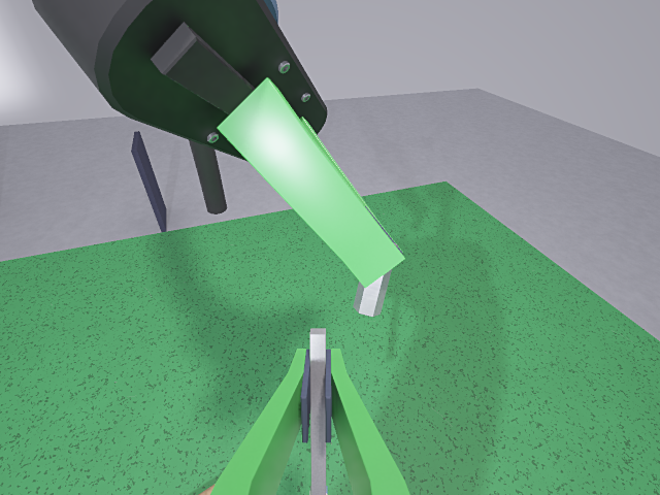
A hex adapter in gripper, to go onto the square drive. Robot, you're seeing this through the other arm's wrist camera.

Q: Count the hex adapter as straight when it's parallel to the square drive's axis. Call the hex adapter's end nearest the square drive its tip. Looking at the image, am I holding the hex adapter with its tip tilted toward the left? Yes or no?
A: Yes

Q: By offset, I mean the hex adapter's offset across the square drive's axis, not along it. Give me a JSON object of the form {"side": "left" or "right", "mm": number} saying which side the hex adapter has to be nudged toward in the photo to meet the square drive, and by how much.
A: {"side": "left", "mm": 21.0}

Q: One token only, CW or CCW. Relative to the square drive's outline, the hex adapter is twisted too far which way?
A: CW

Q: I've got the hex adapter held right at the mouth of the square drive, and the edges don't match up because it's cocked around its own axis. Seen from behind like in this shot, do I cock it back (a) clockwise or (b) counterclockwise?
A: b

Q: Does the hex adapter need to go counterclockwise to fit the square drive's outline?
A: Yes

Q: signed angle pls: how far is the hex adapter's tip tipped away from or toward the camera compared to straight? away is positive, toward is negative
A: +5°

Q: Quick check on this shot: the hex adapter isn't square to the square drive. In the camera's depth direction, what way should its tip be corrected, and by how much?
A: Toward the camera, 5°

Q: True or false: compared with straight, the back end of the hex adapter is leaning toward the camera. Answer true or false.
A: true

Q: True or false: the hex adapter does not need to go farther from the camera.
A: True
